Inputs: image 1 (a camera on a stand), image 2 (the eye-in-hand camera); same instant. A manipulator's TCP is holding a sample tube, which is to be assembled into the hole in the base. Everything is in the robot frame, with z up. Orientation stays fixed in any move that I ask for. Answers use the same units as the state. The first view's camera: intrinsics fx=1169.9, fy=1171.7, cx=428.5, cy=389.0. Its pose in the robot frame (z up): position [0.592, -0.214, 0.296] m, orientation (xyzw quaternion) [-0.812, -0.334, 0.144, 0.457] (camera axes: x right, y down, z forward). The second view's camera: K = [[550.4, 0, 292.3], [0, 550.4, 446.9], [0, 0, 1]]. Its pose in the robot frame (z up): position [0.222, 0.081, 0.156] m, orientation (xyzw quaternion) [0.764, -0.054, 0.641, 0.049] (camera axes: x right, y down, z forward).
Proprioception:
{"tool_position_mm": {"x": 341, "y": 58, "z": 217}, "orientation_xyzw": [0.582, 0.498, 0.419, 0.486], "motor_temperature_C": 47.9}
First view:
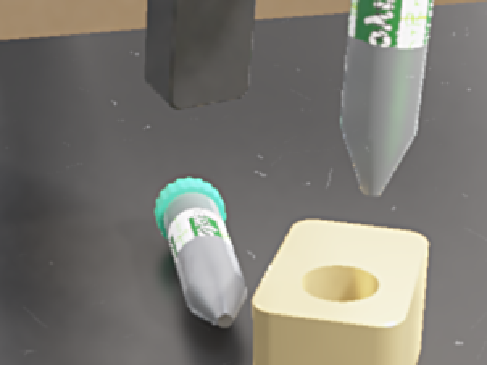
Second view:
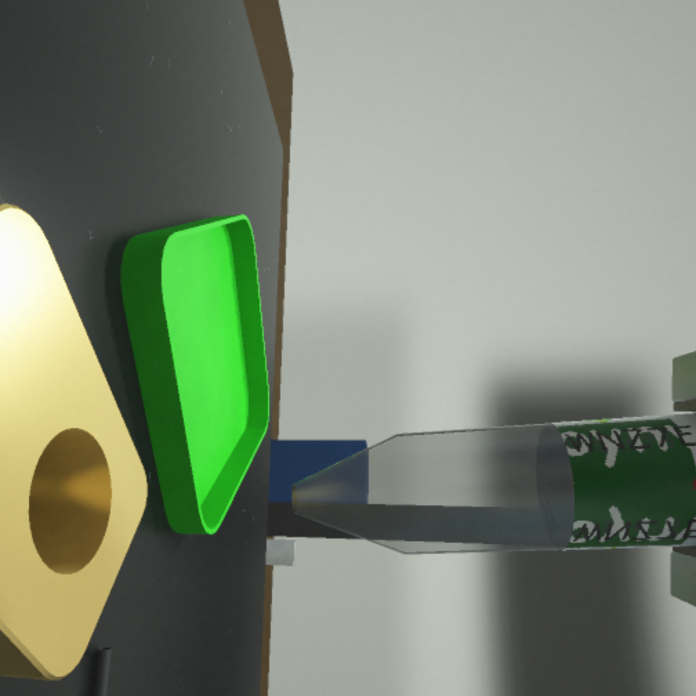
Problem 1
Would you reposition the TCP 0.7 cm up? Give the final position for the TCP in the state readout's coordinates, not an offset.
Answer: {"x": 341, "y": 58, "z": 224}

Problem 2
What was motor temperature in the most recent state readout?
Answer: 47.9 C
